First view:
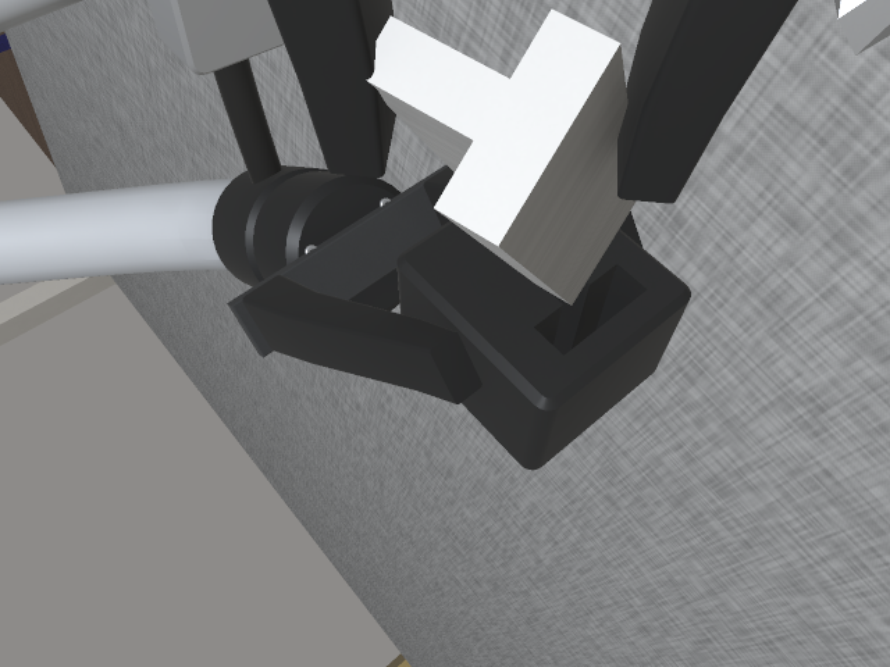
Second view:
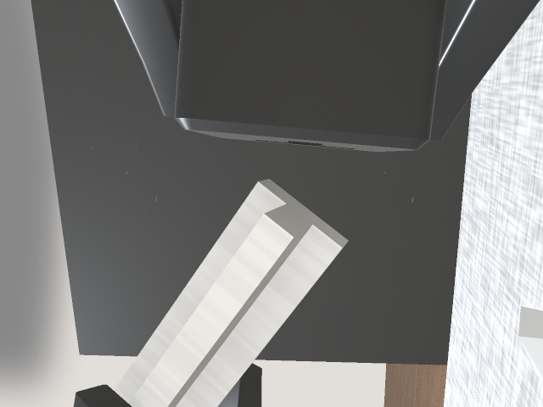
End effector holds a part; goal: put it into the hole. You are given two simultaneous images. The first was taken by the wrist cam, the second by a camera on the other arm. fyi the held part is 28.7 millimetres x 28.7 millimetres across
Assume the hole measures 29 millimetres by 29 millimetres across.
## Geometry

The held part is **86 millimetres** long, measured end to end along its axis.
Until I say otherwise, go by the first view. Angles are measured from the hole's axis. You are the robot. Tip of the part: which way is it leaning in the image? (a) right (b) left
a
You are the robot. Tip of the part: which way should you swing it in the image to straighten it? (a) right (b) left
b
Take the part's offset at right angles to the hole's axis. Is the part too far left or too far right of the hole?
left
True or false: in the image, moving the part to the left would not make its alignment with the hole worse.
False
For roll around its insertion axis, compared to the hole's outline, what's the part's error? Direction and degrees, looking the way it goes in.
Counterclockwise 14°
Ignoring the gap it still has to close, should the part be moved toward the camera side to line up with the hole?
Yes
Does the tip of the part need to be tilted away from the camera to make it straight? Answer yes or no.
no
